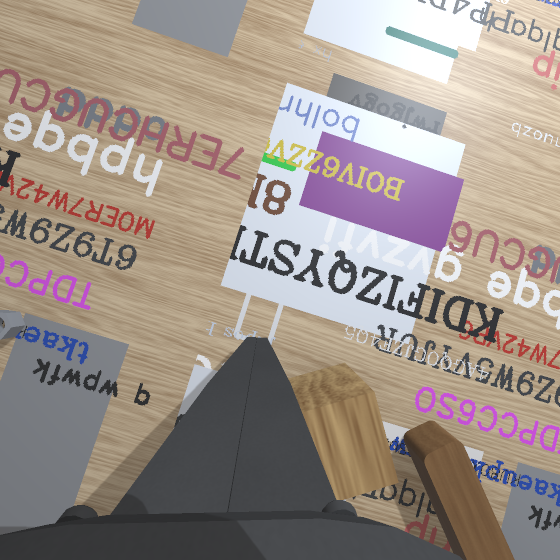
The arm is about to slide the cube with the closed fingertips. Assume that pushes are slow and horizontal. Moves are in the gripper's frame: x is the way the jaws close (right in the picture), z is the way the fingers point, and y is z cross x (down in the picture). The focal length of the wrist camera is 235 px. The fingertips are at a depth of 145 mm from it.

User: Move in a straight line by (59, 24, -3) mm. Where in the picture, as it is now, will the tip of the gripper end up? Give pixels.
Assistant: (350, 387)

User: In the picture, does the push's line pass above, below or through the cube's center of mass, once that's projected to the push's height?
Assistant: Above it

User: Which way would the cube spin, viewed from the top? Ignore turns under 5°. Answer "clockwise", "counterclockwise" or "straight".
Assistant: clockwise

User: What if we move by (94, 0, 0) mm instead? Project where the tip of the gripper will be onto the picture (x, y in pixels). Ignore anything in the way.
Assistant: (405, 348)

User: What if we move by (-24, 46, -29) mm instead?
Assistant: (205, 455)
